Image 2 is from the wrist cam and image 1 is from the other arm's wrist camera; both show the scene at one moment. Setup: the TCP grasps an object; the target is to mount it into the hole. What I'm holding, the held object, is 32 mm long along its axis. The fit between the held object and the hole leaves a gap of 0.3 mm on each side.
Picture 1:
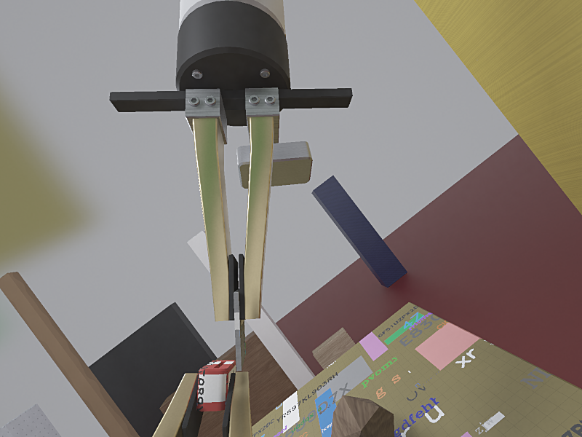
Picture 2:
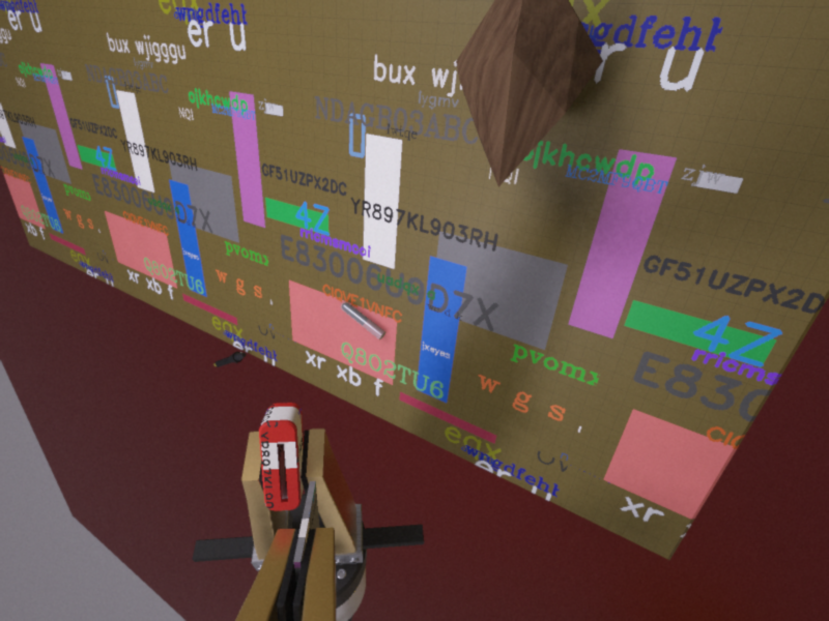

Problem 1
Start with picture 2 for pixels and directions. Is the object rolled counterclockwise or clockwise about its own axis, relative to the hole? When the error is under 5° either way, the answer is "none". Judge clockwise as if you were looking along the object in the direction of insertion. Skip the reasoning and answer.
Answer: none
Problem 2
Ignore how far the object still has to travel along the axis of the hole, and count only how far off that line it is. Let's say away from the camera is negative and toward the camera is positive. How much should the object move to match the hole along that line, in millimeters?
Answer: +10 mm
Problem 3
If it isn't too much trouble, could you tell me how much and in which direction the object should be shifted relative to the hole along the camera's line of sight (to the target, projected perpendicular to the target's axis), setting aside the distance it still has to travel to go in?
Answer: 10 mm toward the camera
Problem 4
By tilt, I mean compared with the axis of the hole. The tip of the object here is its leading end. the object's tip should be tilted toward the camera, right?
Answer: no
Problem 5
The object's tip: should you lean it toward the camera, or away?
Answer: away
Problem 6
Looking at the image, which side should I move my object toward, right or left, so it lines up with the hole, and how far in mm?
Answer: Left, 14 mm
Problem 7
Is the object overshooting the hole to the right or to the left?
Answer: right
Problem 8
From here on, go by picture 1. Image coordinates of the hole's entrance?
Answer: (220, 364)
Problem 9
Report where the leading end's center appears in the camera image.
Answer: (241, 362)
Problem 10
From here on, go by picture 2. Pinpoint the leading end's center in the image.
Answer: (315, 505)
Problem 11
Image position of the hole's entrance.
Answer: (282, 473)
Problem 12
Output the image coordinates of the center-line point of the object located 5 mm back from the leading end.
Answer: (313, 516)
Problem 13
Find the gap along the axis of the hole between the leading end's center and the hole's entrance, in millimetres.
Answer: 2
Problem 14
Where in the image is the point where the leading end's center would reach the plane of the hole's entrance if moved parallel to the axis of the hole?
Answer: (315, 501)
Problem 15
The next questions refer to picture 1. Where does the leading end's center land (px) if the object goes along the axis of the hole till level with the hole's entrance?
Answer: (241, 367)
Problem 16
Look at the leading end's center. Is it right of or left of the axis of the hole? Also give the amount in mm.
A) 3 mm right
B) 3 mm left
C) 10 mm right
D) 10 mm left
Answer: C
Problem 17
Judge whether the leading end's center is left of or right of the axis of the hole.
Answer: Right
